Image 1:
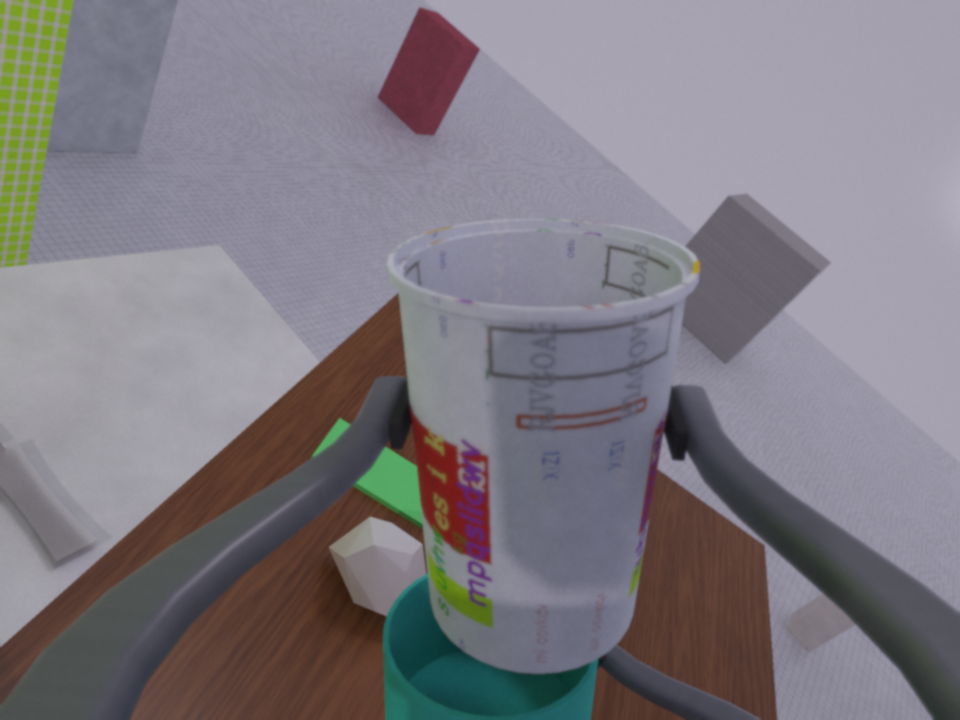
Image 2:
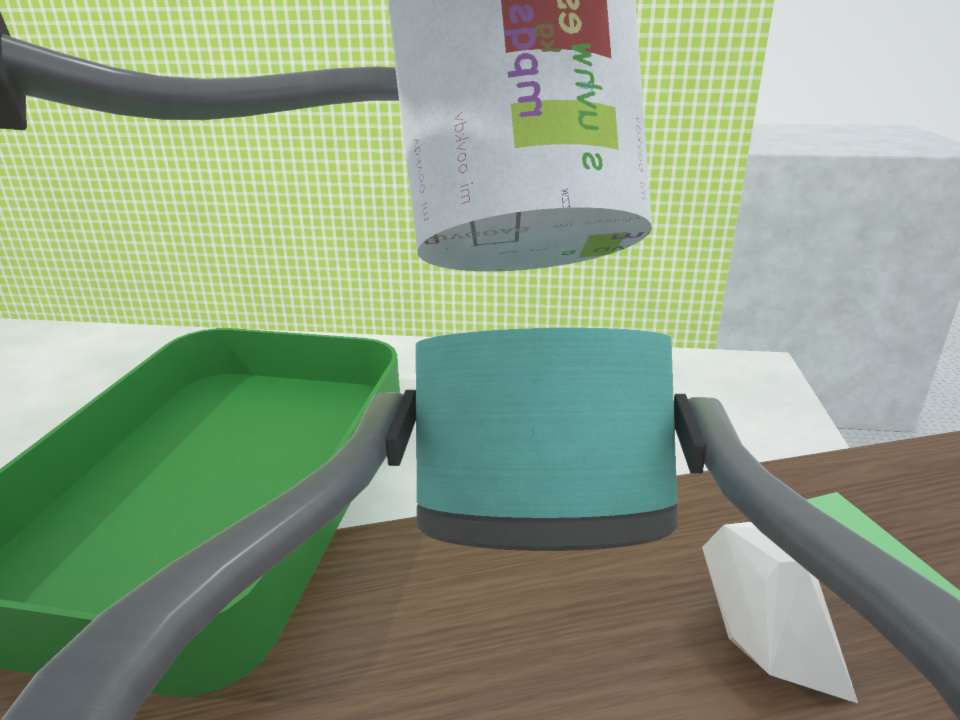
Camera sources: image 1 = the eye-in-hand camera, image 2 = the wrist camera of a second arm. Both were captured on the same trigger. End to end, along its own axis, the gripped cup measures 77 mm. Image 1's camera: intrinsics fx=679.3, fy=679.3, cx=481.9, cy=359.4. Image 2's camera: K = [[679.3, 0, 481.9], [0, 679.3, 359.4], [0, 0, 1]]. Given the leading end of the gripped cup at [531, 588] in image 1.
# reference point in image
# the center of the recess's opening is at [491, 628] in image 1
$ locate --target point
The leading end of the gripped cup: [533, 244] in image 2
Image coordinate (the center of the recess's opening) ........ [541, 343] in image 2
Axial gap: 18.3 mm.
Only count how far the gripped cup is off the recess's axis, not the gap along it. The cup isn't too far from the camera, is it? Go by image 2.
No, it isn't.

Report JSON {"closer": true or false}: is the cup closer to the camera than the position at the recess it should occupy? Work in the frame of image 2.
{"closer": true}
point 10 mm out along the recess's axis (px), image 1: [492, 595]
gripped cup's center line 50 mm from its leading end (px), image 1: [537, 390]
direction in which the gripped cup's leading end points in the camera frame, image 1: [0.01, 0.90, 0.43]
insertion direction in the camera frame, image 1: [-0.03, 0.93, 0.37]
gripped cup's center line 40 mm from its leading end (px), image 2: [514, 48]
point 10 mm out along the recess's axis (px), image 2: [540, 296]
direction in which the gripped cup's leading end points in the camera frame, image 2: [0.09, 0.99, -0.09]
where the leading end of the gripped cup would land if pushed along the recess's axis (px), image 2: [535, 338]
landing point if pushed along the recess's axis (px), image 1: [526, 651]

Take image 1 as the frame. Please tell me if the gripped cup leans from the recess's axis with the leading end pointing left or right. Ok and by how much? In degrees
right, 2°

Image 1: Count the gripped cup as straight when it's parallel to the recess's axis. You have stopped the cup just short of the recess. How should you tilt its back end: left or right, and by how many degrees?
Right, 2°
